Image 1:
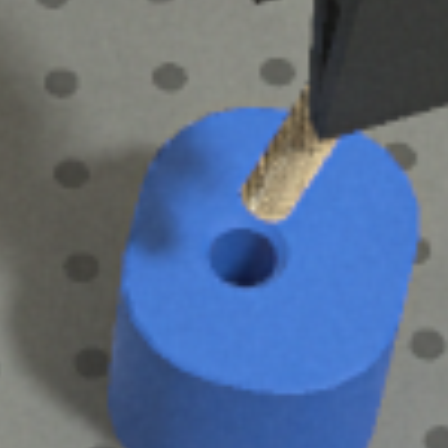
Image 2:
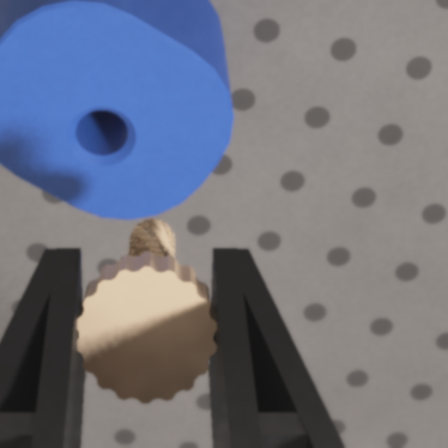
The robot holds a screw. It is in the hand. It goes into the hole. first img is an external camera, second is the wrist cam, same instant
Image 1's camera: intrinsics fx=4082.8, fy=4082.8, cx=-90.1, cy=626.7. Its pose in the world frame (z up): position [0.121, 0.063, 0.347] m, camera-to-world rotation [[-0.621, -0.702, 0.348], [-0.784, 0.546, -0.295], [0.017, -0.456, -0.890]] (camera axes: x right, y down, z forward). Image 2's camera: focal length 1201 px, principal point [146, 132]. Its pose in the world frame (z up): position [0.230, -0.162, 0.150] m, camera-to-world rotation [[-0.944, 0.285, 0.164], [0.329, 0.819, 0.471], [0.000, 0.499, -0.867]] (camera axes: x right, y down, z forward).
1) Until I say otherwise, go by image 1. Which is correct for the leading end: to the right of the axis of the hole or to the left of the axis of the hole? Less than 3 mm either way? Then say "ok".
ok

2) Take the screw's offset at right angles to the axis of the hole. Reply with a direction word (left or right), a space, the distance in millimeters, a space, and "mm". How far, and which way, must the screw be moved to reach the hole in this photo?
left 1.1 mm
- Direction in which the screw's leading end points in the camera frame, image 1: [-0.34, 0.54, 0.77]
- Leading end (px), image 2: [152, 239]
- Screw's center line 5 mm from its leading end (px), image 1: [287, 166]
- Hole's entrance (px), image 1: [243, 251]
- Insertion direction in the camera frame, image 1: [-0.02, 0.46, 0.89]
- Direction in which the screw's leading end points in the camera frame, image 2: [0.02, -0.16, 0.99]

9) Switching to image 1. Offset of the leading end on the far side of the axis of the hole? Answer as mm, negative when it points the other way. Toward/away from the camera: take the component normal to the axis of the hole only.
-6.5

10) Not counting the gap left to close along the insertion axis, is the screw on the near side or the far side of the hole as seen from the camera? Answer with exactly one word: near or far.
near
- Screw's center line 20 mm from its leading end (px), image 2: [148, 293]
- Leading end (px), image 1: [264, 201]
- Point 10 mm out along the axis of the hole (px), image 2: [98, 180]

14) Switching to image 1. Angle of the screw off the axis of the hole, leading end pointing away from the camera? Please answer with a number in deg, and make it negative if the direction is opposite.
-11
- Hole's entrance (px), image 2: [101, 137]
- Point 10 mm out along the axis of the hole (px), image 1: [253, 193]

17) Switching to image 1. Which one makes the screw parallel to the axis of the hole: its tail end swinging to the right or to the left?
Left

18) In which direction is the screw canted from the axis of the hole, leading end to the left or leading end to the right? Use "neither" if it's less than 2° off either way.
Left
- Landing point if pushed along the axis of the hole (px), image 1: [245, 311]
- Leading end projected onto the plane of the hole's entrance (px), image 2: [151, 152]

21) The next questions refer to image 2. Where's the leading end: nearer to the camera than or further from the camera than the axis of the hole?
Further
